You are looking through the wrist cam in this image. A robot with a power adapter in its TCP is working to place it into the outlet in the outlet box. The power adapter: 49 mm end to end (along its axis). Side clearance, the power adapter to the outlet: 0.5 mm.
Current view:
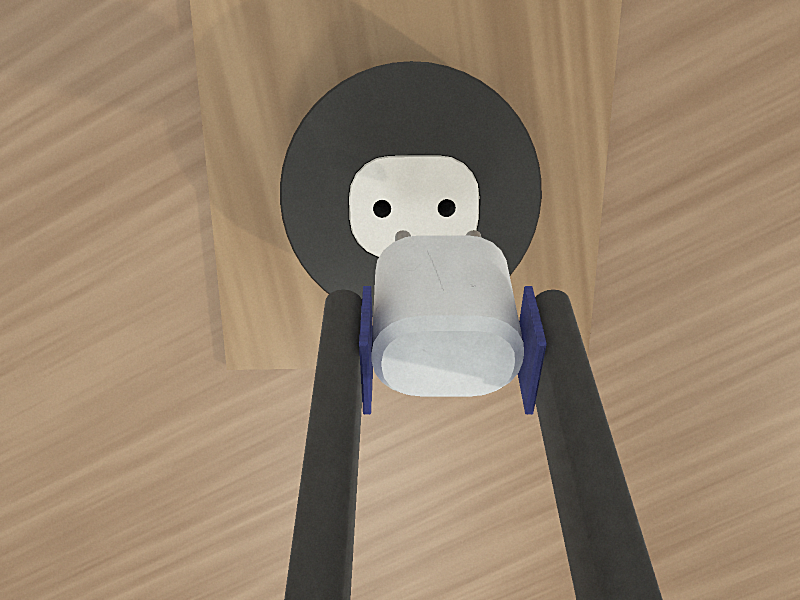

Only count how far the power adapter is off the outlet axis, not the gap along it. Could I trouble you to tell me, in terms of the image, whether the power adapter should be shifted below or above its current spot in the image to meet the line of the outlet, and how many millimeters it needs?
Above, 4 mm
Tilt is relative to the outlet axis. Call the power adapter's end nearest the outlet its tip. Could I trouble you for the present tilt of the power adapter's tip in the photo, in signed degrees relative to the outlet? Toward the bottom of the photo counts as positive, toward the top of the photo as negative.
-20°
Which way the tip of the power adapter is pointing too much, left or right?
It points too much to the right.
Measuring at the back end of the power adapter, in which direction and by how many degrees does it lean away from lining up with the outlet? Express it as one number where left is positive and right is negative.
+2°
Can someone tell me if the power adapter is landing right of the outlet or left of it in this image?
It's landing right of it.
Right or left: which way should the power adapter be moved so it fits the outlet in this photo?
left
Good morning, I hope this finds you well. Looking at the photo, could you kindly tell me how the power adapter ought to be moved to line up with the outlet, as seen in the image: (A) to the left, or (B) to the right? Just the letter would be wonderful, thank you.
A
